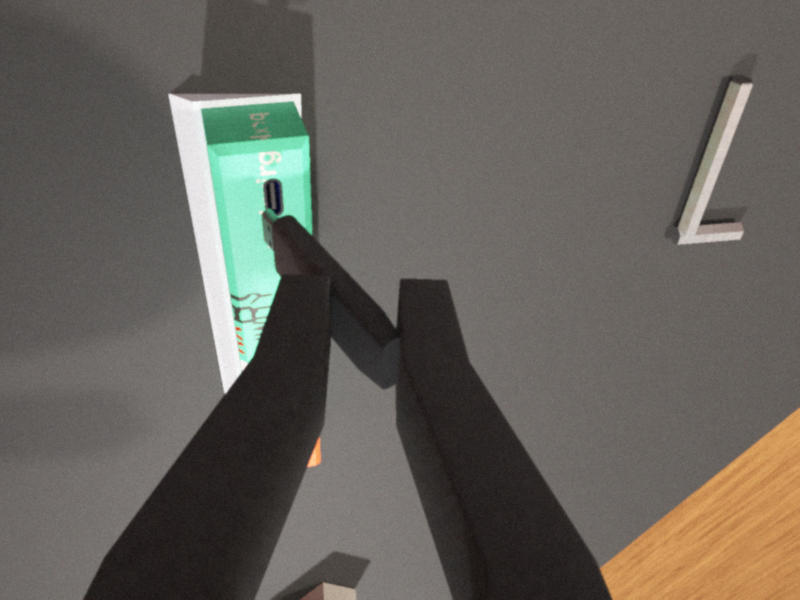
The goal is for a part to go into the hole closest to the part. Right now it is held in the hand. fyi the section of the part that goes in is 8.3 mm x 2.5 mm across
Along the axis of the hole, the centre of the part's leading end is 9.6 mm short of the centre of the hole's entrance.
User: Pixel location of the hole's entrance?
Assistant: (273, 198)

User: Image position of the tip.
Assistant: (267, 225)

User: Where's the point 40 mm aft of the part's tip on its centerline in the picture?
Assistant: (379, 350)

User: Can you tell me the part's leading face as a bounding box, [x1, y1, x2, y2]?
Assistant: [260, 208, 274, 242]

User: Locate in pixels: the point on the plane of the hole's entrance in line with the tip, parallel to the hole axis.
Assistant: (260, 199)

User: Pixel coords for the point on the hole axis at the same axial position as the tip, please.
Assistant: (281, 224)

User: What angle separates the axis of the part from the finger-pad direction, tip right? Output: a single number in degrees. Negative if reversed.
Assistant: -34

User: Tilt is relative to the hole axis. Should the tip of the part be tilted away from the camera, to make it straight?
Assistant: Yes

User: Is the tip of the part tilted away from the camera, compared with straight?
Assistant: No

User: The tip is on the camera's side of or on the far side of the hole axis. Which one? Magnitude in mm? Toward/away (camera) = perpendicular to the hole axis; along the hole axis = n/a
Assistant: camera's side, 0.6 mm

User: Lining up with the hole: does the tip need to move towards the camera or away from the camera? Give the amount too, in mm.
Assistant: away, 0.6 mm

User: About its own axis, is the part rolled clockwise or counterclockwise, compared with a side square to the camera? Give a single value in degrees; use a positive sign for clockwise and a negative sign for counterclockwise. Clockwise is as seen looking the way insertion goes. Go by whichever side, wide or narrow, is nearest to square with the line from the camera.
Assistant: 29

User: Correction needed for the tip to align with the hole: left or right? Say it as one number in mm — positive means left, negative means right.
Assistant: -2.7

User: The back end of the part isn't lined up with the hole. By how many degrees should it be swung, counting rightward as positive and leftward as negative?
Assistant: -18°

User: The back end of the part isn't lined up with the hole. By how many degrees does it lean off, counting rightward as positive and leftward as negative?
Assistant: +18°
